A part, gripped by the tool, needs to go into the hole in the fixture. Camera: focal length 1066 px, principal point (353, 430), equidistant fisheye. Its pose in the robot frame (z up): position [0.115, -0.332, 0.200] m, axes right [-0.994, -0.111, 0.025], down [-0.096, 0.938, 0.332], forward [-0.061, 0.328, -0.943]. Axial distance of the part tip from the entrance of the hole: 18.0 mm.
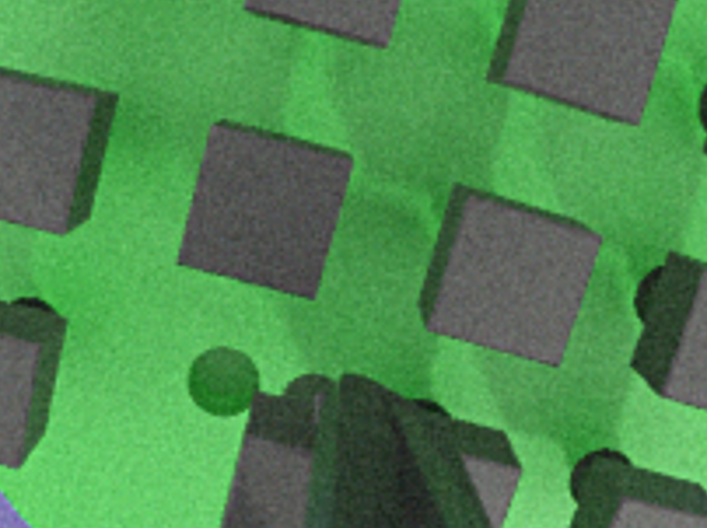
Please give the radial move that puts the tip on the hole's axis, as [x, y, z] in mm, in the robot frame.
[14.6, 3.7, 0.0]
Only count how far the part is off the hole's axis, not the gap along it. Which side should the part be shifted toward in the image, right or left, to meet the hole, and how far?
Left, 14.3 mm
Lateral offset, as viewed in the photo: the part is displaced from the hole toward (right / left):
Right
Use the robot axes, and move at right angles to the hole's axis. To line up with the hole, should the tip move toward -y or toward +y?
+y
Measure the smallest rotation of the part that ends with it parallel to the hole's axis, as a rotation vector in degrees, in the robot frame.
[0, 0, 0]
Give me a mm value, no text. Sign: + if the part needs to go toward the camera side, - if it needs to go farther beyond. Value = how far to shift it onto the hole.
-4.9
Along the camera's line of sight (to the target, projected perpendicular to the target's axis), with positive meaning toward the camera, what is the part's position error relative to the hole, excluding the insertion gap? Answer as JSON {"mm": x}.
{"mm": 4.9}
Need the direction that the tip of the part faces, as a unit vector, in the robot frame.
[0.00, 0.00, -1.00]
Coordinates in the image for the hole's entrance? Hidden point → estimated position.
(223, 382)
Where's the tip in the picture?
(312, 403)
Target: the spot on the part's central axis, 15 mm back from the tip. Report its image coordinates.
(311, 437)
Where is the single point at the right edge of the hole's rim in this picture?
(260, 388)
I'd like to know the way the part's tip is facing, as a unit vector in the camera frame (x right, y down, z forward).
[-0.03, -0.33, 0.94]
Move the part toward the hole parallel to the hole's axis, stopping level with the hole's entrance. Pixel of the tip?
(314, 369)
